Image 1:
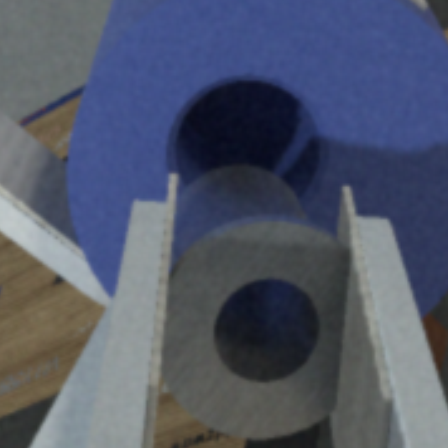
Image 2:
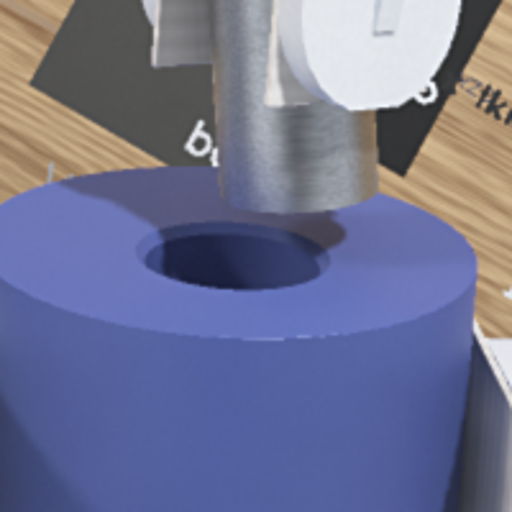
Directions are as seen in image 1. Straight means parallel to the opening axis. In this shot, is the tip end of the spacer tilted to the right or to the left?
It's tilted to the left.
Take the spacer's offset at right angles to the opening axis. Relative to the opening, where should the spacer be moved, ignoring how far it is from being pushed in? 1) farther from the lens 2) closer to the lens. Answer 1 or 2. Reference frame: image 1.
2
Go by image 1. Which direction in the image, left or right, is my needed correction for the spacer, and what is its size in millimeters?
Right, 1.8 mm
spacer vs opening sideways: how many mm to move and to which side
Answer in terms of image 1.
1.8 mm, right
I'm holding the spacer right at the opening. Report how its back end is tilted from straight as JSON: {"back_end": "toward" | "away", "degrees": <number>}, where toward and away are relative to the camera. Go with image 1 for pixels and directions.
{"back_end": "toward", "degrees": 3}
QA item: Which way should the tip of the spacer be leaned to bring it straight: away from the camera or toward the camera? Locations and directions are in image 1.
The tip should be leaned 3° toward the camera.
